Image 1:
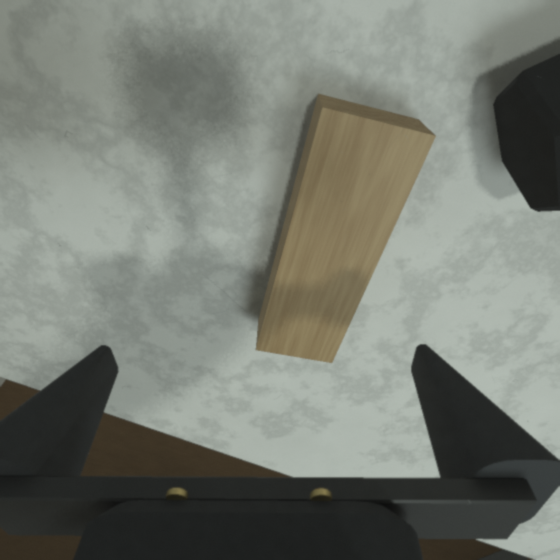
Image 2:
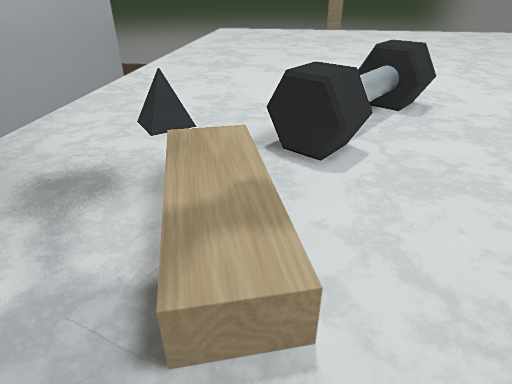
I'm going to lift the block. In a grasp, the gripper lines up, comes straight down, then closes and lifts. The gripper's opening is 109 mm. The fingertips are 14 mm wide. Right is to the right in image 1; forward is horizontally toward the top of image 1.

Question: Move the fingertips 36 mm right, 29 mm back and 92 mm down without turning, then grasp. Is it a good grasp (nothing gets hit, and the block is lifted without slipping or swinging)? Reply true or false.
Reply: true

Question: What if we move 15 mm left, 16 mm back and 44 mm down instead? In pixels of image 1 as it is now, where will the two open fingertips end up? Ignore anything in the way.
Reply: [125, 311] and [352, 309]

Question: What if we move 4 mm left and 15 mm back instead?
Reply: [115, 384] and [396, 384]

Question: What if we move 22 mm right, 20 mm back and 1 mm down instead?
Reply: [183, 390] and [459, 390]
